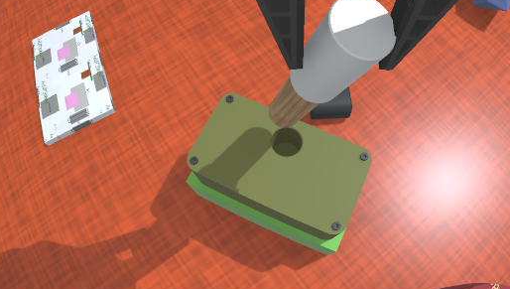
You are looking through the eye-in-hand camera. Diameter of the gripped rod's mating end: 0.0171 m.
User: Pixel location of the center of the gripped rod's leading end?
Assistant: [284, 111]
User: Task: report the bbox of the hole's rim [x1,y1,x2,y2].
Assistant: [271, 127, 301, 156]
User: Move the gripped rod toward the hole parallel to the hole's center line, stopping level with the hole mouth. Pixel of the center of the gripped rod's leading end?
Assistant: [283, 130]
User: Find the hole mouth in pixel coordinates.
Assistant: [286, 141]
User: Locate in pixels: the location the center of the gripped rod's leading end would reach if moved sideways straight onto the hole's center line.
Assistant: [287, 124]
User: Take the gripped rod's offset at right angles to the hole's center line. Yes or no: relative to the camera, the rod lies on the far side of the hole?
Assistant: Yes
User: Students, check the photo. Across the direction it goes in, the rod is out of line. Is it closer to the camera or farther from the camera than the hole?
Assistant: Farther
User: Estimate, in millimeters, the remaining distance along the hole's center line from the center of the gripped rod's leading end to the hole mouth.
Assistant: 25 mm
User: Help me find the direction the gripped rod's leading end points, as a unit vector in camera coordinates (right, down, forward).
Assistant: [-0.26, 0.26, 0.93]
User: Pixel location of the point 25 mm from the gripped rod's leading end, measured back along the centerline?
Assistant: [296, 98]
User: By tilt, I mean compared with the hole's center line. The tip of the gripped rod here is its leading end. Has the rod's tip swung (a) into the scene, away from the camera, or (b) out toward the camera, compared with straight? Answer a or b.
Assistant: a
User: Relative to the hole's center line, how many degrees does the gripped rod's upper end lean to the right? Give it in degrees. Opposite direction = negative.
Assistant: 12
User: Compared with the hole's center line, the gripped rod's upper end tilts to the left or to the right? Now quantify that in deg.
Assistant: 12° right
